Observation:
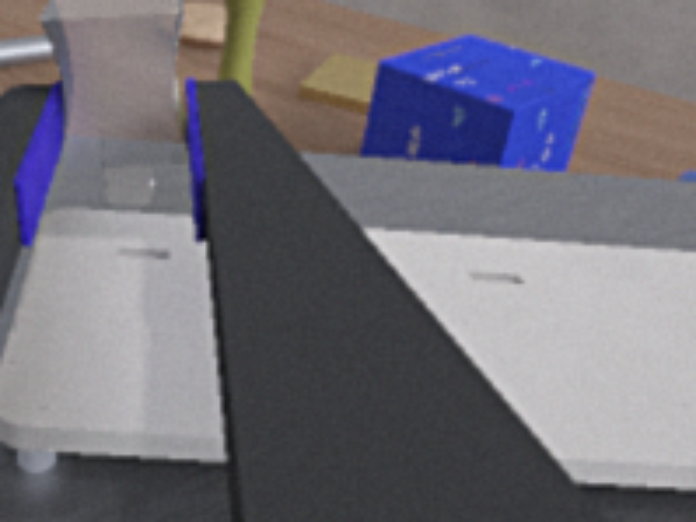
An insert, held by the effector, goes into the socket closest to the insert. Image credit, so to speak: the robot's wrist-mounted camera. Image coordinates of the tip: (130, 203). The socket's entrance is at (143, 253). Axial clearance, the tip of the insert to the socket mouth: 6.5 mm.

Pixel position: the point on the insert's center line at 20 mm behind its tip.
(121, 90)
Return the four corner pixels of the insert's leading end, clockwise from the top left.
(112, 202), (149, 200), (149, 203), (112, 205)
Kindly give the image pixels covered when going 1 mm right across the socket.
6.2
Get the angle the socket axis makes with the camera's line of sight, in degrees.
56
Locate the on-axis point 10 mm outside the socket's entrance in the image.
(148, 199)
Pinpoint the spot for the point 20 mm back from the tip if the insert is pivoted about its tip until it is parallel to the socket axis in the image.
(139, 90)
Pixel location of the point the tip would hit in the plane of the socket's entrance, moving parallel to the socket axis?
(128, 236)
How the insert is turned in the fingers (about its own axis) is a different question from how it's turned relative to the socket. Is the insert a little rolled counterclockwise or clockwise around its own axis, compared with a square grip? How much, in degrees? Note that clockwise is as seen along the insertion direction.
Unclear from this view: somewhere between 9° clockwise and 22° counterclockwise. I'd look again from closer, or from another side.
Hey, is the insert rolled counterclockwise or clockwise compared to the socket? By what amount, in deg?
Unclear from this view: somewhere between 17° clockwise and 13° counterclockwise. I'd look again from closer, or from another side.
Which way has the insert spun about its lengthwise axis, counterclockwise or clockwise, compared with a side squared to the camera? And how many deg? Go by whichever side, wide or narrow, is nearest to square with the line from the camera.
Unclear from this view: probably between 18° clockwise and 12° counterclockwise. I'd look again from closer, or from another side.
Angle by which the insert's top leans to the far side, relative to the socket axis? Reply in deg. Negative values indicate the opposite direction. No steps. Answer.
0
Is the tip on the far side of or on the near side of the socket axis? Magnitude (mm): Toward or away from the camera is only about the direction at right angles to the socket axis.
4.4 mm to the far side
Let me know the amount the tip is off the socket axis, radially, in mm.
5.1
